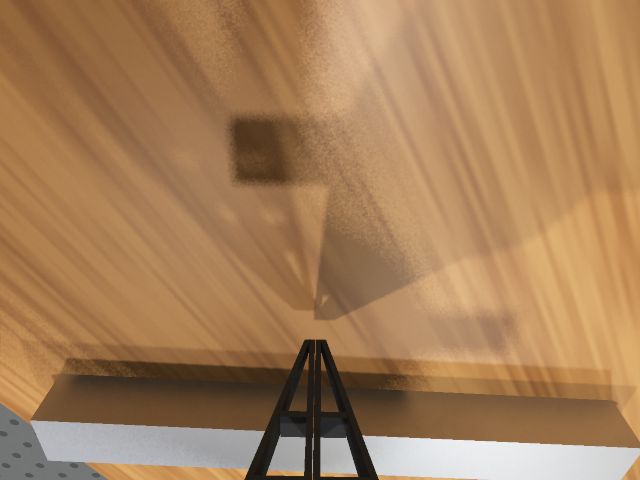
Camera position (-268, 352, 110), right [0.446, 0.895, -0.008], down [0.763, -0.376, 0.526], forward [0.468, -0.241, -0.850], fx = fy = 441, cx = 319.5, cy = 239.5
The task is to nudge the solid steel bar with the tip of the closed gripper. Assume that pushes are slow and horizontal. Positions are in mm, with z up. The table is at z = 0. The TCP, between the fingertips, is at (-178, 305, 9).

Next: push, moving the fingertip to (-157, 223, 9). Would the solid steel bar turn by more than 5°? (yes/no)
yes

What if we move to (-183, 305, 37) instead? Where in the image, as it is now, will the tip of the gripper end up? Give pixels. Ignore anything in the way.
(306, 411)
